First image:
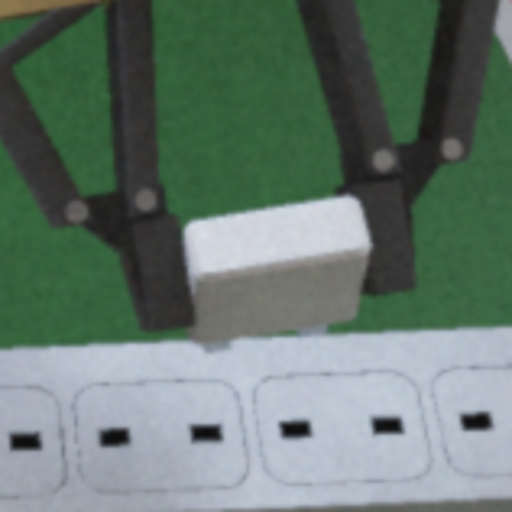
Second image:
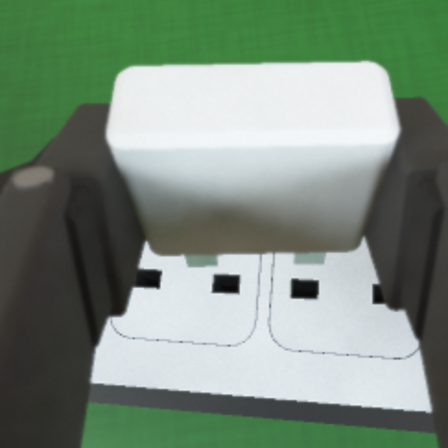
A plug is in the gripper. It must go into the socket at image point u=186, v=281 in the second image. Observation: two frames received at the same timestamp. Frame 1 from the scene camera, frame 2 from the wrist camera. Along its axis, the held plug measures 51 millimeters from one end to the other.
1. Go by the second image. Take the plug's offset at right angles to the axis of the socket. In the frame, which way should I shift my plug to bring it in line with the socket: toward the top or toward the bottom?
top

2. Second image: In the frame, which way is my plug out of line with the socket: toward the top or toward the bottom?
bottom

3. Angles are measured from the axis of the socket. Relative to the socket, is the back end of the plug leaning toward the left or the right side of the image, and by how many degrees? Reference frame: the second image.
Toward the right side, 3.6 degrees

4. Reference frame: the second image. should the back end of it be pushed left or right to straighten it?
left

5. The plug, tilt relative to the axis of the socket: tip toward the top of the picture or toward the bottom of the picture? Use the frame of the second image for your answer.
down

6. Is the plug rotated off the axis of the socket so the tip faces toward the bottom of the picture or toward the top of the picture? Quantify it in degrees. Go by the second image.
down, 11.8°

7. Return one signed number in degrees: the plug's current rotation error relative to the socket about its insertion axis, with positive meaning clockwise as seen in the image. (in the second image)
-6.2

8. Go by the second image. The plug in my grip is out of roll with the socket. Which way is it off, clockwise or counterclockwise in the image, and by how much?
Counterclockwise, by 6.2°.
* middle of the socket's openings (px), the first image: (341, 427)
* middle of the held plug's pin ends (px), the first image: (263, 337)
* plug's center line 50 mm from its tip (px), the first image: (277, 237)
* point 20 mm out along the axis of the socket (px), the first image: (350, 377)
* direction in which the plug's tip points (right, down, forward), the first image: [0.05, 0.47, 0.88]
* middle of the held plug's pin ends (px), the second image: (255, 257)
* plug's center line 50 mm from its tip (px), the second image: (252, 100)
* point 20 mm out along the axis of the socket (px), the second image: (171, 265)
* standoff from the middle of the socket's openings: 36.5 mm
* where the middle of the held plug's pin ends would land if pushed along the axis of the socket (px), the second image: (265, 288)
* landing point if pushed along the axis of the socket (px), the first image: (250, 429)

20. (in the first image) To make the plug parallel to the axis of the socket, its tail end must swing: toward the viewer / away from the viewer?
away

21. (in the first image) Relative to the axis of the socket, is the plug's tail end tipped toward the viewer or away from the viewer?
toward
